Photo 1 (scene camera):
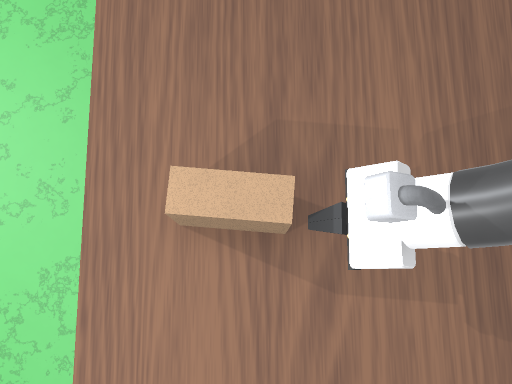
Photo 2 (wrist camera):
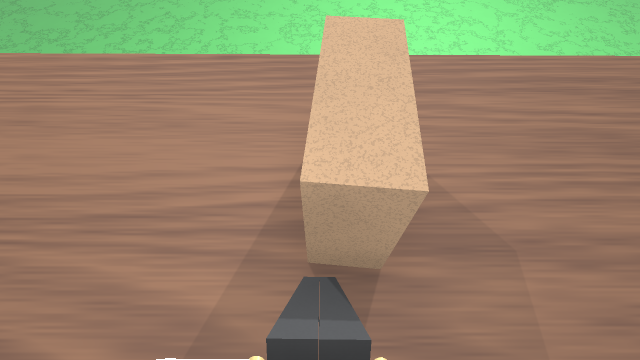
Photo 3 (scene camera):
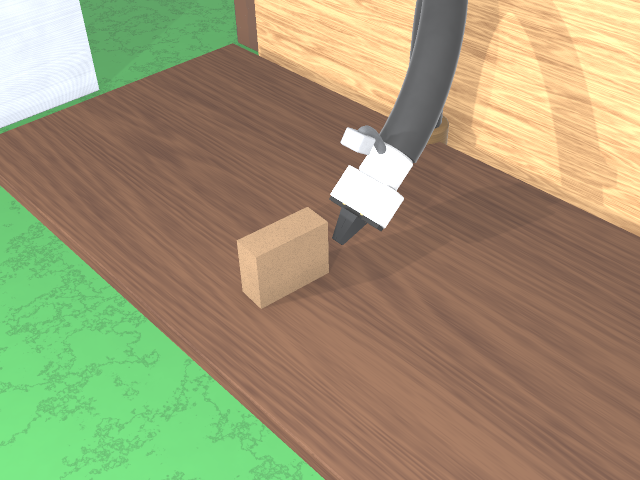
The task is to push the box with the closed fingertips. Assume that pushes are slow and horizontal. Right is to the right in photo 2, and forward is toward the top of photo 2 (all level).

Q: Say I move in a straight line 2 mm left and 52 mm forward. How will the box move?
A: It slides, and turns clockwise by about 10° (seen from above).

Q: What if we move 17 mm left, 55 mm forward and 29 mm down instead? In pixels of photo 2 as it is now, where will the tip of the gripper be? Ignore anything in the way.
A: (292, 209)

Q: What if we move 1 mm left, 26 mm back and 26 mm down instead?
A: (316, 358)

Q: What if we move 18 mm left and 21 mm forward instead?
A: (284, 242)

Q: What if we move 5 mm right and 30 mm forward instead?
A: (328, 225)
